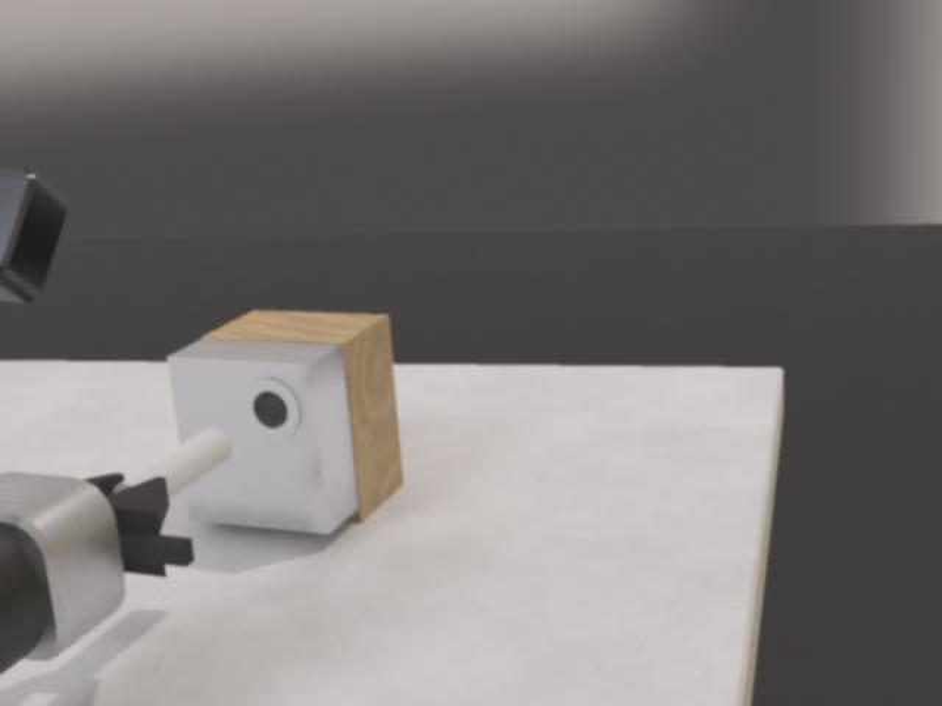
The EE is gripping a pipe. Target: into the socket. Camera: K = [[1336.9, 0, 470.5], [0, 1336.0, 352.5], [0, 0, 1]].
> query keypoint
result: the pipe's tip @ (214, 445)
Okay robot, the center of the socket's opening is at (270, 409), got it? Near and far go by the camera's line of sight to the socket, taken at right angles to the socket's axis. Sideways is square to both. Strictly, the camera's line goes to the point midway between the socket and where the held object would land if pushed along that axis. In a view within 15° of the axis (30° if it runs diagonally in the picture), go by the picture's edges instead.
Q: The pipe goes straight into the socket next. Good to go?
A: Yes. It's lined up and straight, so push it straight in.

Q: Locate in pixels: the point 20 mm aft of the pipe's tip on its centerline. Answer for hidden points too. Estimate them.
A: (187, 463)

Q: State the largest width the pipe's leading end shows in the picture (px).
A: 37

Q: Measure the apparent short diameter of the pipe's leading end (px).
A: 30

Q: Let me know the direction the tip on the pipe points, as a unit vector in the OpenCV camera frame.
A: [0.36, -0.29, 0.89]

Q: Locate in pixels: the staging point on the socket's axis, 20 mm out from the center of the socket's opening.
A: (246, 425)

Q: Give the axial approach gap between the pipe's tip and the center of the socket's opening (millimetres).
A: 44.9

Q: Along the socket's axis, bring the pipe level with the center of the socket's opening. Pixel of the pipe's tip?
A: (270, 409)
